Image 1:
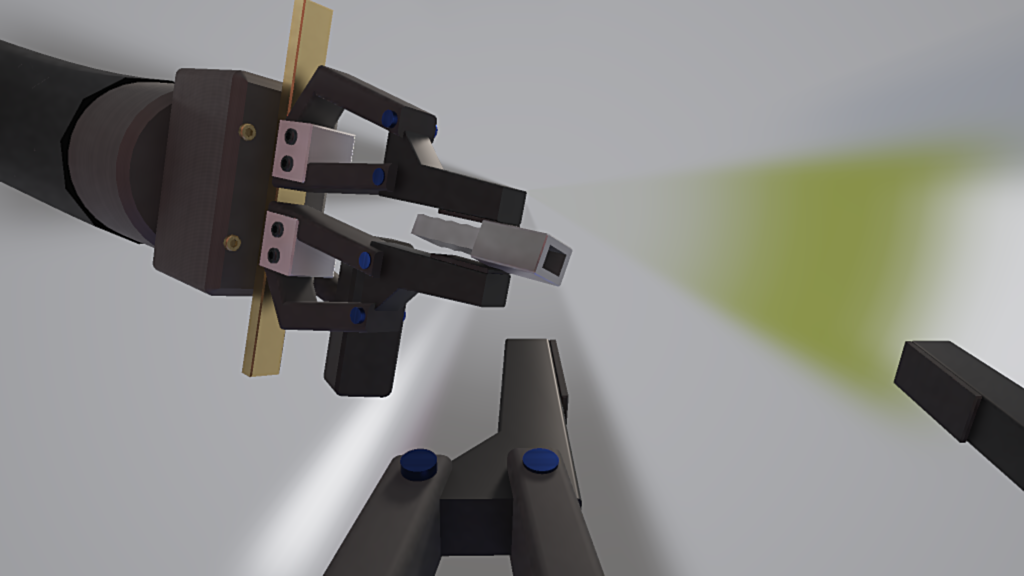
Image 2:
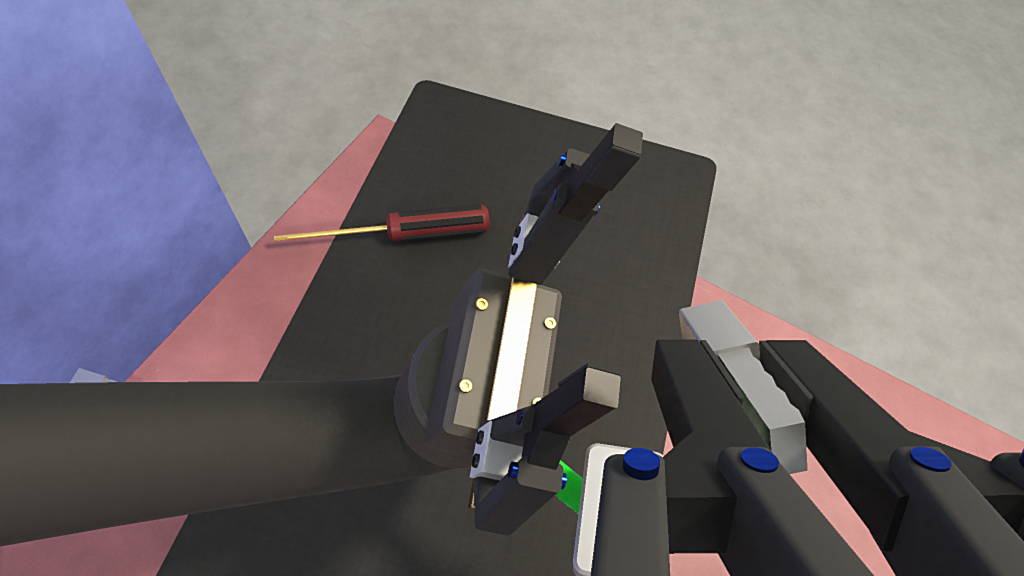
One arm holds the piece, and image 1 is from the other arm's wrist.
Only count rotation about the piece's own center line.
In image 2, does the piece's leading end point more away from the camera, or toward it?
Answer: away

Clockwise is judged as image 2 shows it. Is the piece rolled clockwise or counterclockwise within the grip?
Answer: counterclockwise
